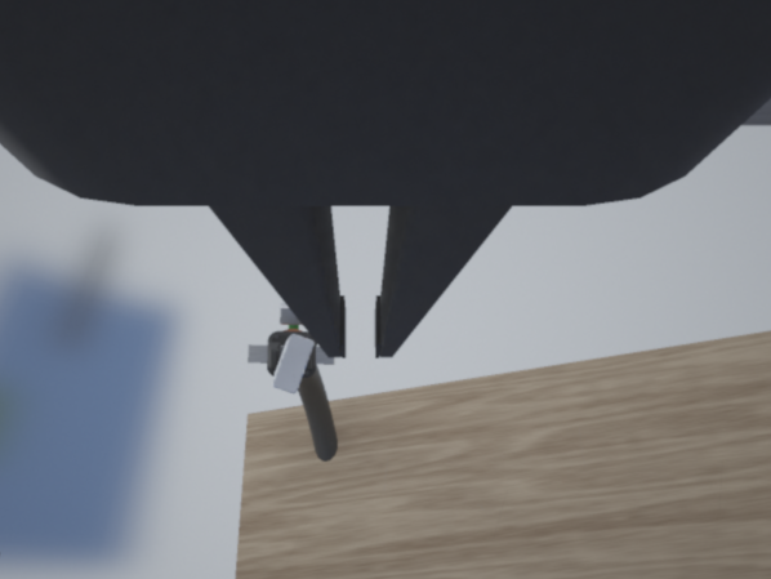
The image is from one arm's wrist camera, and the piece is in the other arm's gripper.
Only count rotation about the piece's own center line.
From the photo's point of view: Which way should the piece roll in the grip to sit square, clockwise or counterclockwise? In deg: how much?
Counterclockwise, 18 degrees
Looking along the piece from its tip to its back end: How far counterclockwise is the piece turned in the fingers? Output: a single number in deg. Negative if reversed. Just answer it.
-18
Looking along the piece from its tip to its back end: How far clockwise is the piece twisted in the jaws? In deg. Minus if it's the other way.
18
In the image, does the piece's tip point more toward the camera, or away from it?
Toward
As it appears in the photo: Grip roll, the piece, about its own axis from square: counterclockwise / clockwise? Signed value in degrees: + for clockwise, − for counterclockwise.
18
